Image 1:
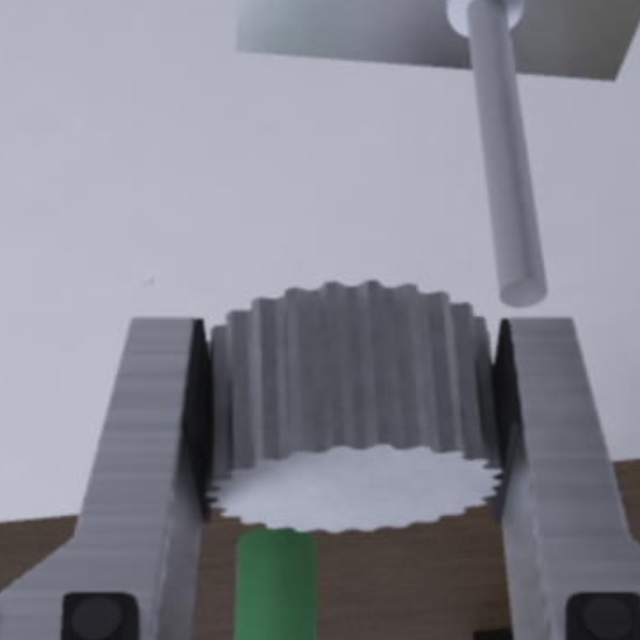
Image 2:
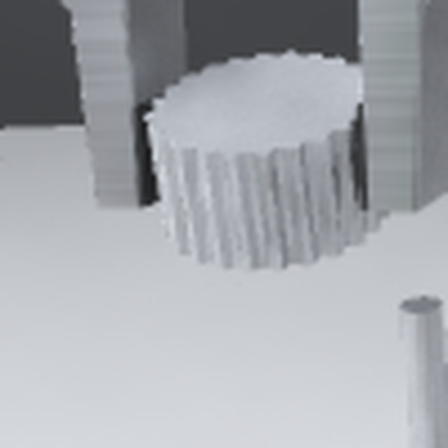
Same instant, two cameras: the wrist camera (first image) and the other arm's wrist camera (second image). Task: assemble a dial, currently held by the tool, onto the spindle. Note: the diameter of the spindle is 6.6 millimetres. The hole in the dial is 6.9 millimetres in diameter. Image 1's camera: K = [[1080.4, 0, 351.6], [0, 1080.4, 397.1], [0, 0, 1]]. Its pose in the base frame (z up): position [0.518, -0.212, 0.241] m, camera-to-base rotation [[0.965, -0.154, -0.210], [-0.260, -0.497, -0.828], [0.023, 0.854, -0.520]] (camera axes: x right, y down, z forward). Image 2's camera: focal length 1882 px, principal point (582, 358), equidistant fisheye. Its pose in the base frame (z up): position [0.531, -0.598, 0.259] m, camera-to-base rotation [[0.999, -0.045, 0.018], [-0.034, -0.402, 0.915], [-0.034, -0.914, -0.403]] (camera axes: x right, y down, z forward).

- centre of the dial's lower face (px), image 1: (347, 346)
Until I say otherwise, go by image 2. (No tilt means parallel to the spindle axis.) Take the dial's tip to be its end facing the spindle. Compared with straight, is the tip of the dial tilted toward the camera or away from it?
The tip is tilted 9.7° away from the camera.
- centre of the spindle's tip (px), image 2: (421, 304)
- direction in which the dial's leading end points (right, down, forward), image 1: [-0.05, -0.93, 0.37]
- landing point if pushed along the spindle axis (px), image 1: (345, 272)
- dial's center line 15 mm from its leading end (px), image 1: (354, 458)
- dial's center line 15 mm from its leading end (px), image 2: (266, 127)
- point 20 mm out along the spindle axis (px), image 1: (540, 419)
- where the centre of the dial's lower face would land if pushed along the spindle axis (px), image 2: (285, 283)
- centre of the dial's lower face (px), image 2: (278, 213)
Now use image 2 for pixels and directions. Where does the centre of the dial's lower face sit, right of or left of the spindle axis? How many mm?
left, 20.7 mm
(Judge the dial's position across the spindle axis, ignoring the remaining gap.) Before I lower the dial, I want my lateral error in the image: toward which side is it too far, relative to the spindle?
The left.
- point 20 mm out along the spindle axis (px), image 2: (412, 179)
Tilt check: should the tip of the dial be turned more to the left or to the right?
left
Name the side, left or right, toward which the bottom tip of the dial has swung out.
right
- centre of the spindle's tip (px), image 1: (523, 293)
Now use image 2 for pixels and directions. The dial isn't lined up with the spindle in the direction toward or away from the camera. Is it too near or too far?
Too far
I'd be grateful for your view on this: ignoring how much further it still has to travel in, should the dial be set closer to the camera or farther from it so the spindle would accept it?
closer
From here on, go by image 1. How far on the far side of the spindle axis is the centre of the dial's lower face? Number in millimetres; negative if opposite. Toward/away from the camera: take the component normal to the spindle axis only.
-8.2
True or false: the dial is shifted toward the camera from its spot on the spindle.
True
